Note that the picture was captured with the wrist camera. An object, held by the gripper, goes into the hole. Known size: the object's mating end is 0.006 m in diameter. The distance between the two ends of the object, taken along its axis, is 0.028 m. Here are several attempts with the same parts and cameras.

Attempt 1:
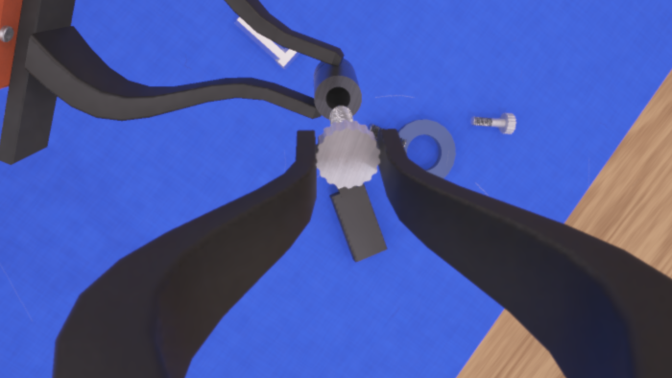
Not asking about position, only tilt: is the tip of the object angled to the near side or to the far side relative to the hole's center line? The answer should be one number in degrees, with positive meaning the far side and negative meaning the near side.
0
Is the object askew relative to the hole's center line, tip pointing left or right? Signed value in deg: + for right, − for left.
0
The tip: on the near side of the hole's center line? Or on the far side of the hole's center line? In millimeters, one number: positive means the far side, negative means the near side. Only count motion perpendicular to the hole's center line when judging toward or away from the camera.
0.3
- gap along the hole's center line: 14.2 mm

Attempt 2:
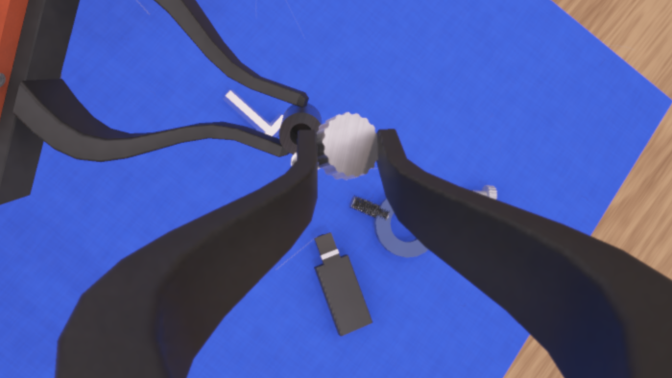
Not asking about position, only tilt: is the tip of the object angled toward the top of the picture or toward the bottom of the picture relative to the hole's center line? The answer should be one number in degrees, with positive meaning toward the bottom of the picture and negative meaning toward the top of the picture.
20
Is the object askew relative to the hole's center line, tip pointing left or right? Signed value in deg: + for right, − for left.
-24
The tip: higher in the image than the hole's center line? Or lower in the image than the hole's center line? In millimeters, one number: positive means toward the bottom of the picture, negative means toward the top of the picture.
2.0
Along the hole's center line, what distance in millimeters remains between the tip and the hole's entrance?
Hard to tell when looking along the axis: about 13 to 33 mm. A look from the side would help.

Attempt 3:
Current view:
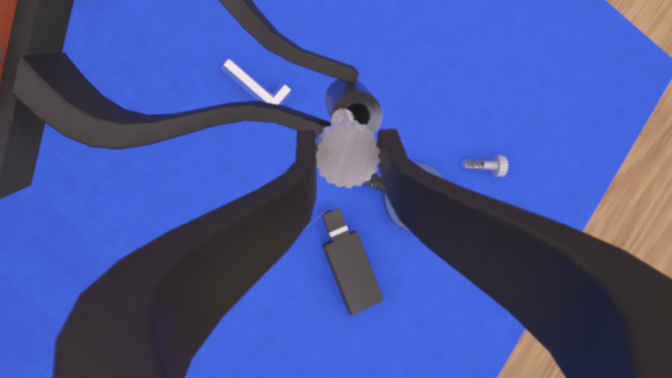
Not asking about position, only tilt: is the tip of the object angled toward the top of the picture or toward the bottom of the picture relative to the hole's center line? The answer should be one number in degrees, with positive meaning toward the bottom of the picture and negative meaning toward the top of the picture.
-5
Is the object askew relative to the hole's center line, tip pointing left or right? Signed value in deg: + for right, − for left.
4
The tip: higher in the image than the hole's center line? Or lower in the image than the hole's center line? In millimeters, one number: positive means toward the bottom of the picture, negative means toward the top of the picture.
0.2
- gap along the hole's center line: 2.1 mm
